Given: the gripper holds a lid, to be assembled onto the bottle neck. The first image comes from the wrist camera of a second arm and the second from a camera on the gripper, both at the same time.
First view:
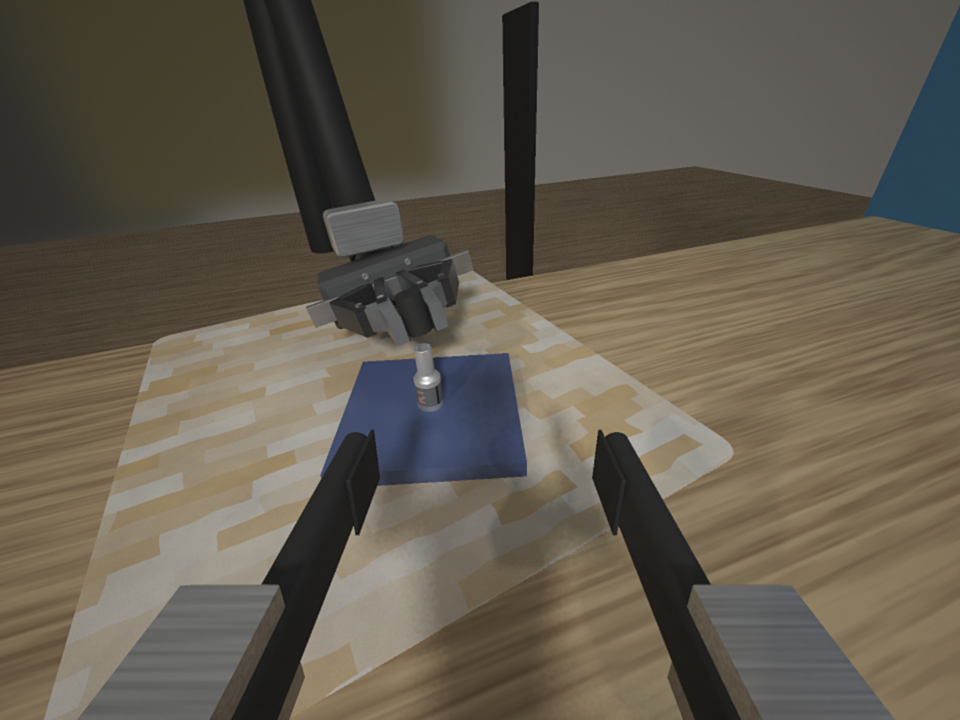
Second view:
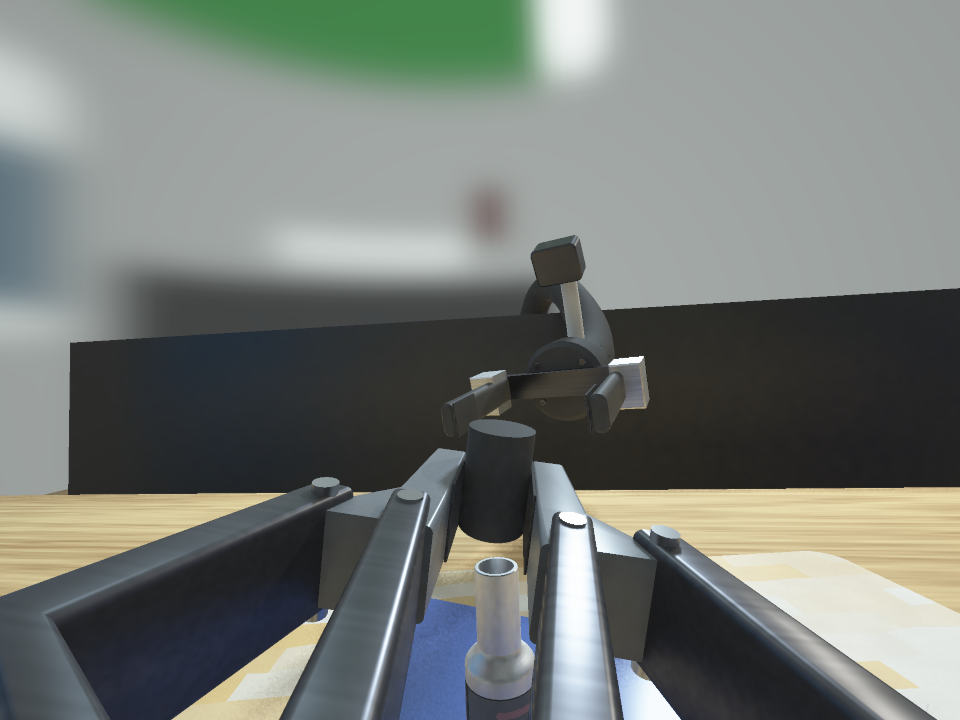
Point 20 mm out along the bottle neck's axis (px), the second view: [492, 485]

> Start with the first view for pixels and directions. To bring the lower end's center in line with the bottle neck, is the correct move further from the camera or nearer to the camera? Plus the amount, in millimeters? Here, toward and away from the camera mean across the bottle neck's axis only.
Nearer, 2.4 mm

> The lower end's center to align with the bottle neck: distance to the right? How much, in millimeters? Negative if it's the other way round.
-0.3
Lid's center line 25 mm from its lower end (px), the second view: [502, 427]
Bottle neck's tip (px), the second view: [496, 565]
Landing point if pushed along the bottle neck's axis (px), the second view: [492, 570]
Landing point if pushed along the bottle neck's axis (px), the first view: [422, 345]
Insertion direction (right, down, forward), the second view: [0.04, 1.00, -0.06]

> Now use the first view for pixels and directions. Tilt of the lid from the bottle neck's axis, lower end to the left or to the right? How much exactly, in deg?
Right, 10.5°

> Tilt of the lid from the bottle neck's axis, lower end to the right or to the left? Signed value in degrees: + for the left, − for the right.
-10.5
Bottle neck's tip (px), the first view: [422, 347]
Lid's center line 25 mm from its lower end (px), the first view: [407, 293]

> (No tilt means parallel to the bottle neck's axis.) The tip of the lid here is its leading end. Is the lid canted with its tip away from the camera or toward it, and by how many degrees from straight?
Tip toward the camera, 5.2°
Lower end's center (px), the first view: [420, 330]
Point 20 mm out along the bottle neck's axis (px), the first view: [418, 318]
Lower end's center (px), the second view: [490, 526]

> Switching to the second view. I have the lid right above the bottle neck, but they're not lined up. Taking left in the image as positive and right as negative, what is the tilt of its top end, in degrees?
-8.8°
